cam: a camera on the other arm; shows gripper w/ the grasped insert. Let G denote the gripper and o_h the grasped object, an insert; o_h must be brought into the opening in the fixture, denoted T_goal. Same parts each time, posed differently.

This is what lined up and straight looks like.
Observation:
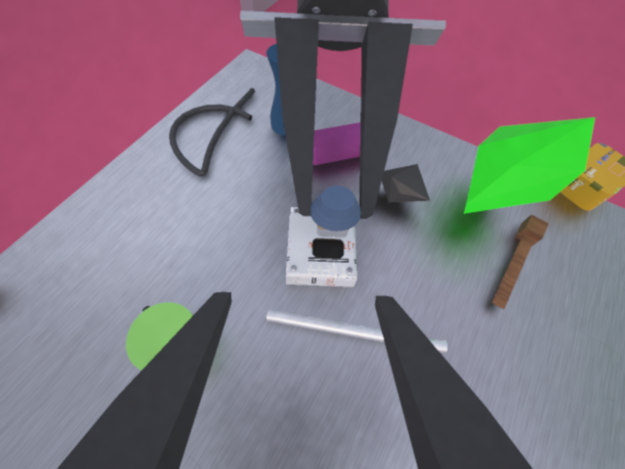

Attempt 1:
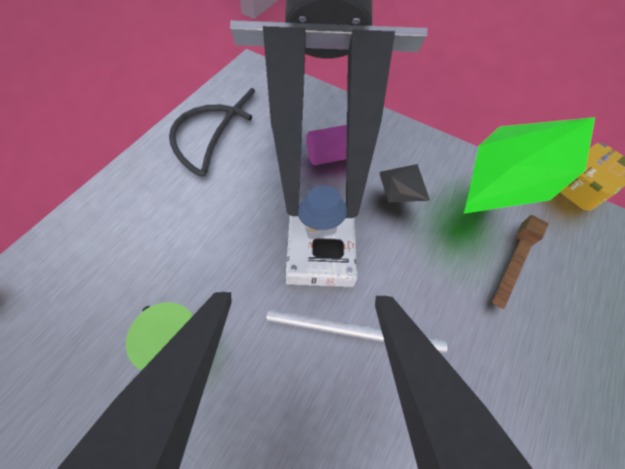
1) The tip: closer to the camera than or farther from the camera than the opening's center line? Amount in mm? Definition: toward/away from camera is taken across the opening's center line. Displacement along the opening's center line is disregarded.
Farther, 0.6 mm
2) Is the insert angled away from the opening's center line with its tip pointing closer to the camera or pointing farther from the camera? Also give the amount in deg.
Closer, 2°
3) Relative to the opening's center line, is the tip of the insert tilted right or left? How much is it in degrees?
Right, 1°
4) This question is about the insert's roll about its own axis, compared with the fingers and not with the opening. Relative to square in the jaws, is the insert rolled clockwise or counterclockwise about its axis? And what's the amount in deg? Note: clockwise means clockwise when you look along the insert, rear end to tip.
Counterclockwise, 17°
